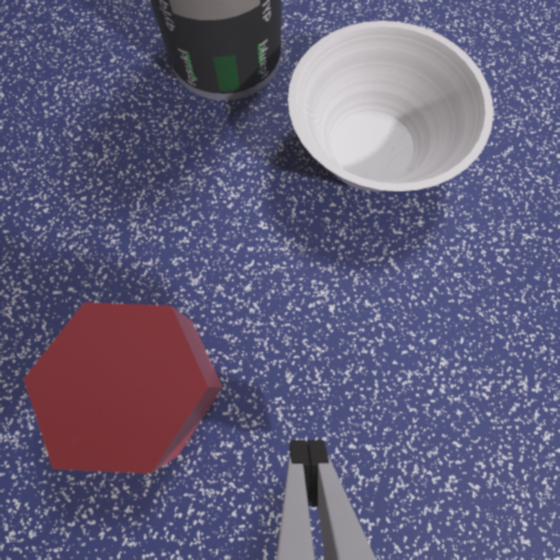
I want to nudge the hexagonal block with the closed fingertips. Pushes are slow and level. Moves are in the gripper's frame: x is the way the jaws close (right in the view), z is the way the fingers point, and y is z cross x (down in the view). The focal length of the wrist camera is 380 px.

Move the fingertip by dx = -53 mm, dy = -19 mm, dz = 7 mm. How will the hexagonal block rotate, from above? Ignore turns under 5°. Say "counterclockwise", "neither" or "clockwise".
neither

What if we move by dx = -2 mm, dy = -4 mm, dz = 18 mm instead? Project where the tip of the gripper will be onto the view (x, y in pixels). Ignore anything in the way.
(299, 426)
